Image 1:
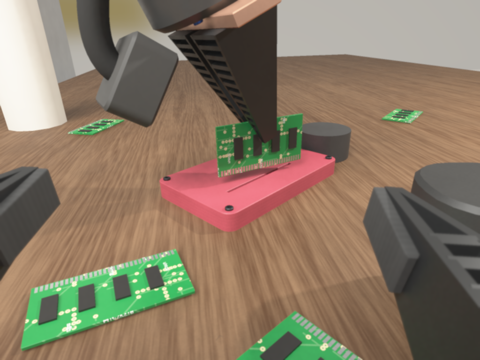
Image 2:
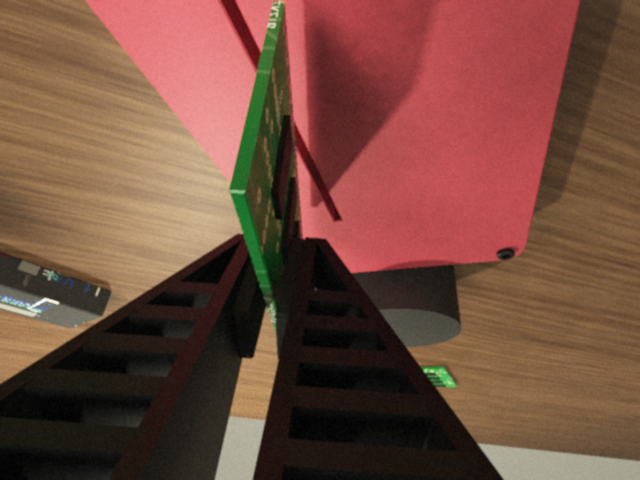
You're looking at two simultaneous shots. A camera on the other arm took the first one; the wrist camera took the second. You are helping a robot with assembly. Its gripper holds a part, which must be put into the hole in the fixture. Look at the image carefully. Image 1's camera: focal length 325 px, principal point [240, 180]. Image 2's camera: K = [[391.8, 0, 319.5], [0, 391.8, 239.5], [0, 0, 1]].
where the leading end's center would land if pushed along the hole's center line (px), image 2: [296, 138]
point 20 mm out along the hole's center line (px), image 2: [286, 215]
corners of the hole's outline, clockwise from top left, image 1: [226, 191], [288, 162], [290, 163], [229, 192]
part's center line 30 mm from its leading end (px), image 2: [275, 296]
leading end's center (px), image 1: [261, 167]
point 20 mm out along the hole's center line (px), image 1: [261, 148]
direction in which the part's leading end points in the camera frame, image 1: [0.02, 0.91, 0.41]
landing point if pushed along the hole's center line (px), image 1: [261, 176]
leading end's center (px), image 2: [293, 161]
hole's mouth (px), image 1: [261, 176]
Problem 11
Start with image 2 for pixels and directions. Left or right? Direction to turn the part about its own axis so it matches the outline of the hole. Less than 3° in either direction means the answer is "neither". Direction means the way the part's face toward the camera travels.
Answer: left
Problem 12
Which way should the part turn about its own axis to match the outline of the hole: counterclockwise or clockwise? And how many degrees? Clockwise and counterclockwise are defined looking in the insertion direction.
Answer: counterclockwise, 18°
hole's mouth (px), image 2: [296, 138]
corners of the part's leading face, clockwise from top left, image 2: [274, 8], [285, 9], [303, 238], [297, 238]
